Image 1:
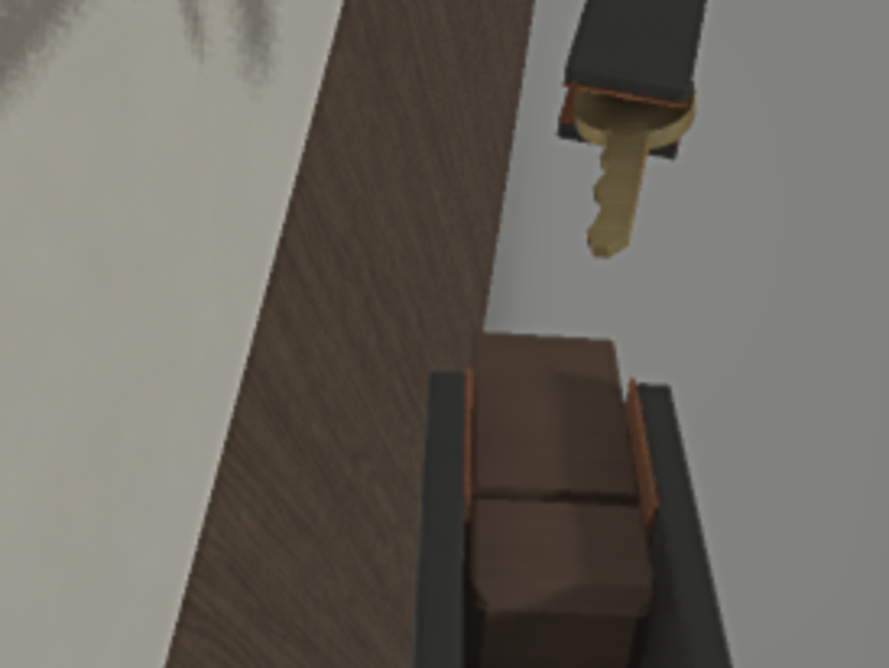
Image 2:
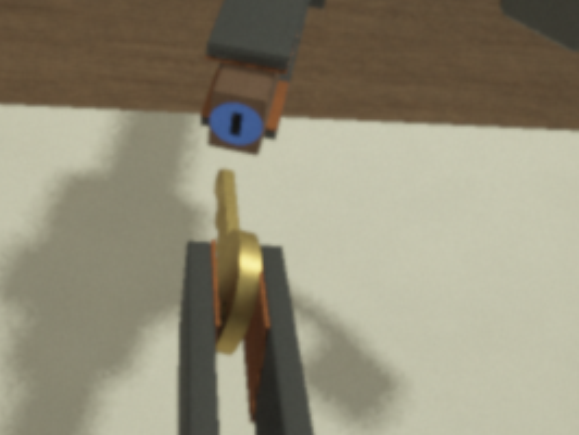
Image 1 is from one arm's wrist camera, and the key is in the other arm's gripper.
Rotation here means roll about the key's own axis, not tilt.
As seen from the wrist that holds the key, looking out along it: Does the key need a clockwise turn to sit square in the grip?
no
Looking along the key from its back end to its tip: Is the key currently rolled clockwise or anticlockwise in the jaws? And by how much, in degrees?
12° clockwise
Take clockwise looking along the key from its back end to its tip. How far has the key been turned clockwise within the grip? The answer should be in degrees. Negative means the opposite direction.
12
